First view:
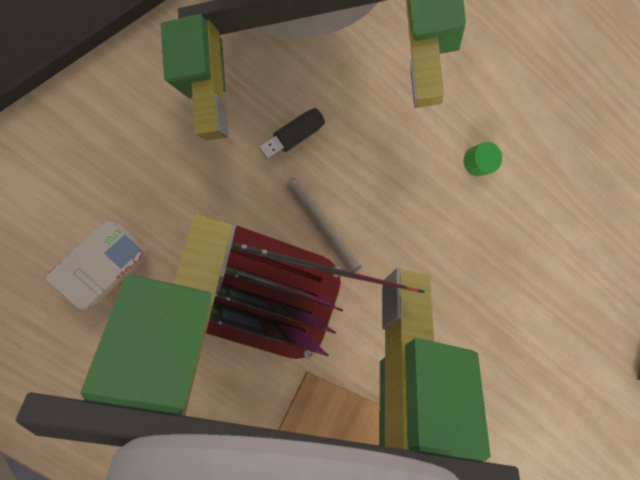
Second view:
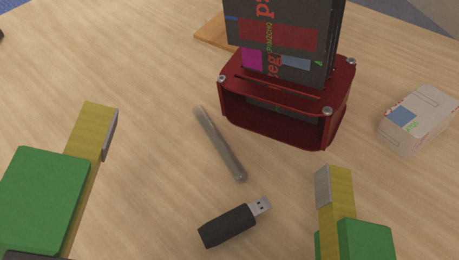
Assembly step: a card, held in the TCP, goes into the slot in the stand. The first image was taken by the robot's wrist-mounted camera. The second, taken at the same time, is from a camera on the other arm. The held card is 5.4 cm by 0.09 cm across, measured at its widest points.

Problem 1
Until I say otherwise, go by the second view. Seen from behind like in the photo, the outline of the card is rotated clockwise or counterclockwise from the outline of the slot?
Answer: counterclockwise
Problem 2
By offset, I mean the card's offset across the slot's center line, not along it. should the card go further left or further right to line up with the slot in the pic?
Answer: further right
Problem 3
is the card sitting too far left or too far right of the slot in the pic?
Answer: too far left
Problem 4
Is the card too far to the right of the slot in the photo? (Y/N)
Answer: N
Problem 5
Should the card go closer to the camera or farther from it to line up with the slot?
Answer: Farther
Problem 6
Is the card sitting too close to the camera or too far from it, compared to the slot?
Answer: Too close
